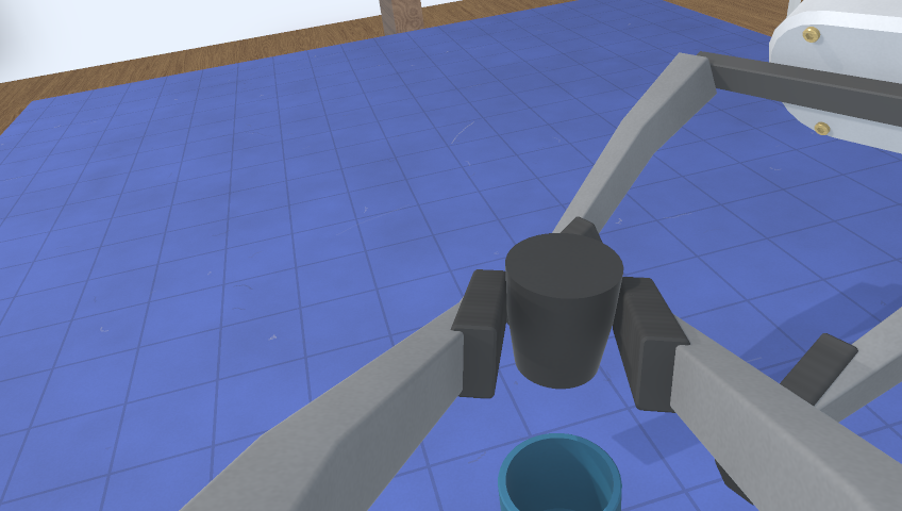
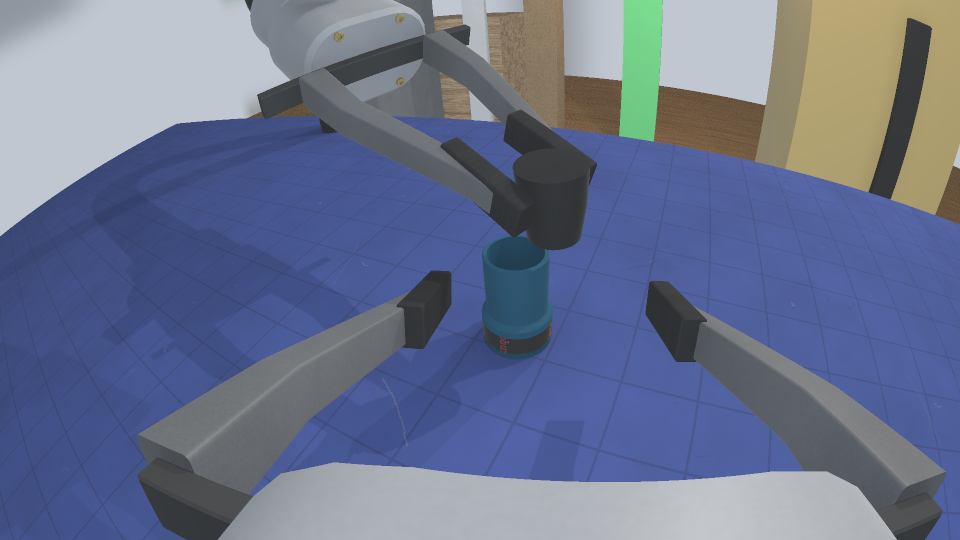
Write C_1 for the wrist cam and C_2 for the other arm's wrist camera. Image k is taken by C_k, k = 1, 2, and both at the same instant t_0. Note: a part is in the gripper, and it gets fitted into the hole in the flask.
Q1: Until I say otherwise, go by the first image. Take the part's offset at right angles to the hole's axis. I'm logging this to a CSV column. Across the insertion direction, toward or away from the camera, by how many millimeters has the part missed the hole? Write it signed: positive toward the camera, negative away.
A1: -21.1

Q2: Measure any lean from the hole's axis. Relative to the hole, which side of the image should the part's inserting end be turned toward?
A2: Right
